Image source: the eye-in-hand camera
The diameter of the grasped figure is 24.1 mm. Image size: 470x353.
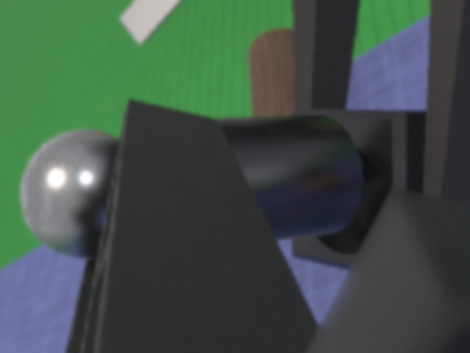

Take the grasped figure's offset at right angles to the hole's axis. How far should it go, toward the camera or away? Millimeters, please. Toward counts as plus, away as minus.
-7.1 mm
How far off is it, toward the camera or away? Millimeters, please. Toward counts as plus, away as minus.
+7.1 mm
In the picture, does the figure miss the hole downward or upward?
It misses upward in the picture.
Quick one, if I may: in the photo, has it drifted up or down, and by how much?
Up, 5.5 mm
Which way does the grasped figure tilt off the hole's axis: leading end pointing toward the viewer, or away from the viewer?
toward
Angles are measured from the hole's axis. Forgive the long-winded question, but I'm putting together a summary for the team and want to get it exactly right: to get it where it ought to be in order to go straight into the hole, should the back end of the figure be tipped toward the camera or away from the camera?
Toward
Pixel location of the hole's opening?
(341, 198)
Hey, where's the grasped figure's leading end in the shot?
(321, 173)
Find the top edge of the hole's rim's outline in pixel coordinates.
(335, 143)
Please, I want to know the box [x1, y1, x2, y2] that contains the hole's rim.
[302, 143, 385, 254]
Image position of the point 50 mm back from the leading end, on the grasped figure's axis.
(97, 192)
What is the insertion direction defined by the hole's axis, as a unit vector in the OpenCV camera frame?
[0.83, 0.01, 0.56]
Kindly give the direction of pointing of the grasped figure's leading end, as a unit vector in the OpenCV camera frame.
[0.86, -0.01, 0.51]
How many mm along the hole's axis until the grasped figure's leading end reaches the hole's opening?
12.3 mm
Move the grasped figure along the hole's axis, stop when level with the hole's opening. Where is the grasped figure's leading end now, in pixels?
(363, 171)
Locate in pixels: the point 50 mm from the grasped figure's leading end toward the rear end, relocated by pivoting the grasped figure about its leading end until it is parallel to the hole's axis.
(105, 188)
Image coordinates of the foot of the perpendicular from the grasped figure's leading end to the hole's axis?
(300, 202)
